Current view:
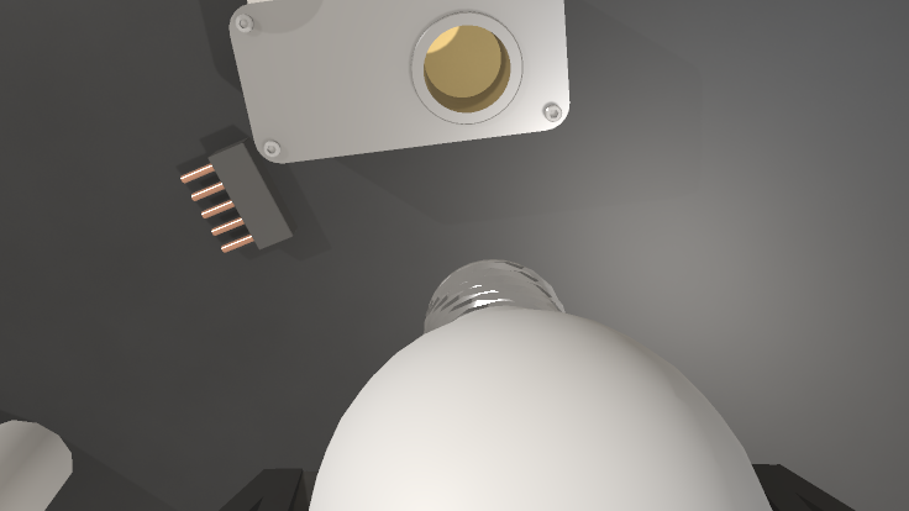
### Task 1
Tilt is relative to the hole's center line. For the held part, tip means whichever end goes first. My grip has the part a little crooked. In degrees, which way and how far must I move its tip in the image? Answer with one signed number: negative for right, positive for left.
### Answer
2.2°

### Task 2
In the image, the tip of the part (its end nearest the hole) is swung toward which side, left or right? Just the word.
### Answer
right

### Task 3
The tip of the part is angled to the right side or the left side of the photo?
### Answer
It is angled to the right side.

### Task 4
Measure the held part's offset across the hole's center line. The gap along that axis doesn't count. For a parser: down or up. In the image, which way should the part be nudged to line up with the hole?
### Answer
up

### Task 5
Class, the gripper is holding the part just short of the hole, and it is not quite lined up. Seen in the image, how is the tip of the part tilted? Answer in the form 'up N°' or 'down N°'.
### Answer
down 10.3°

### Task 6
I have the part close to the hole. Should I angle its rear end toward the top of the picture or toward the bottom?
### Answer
Bottom
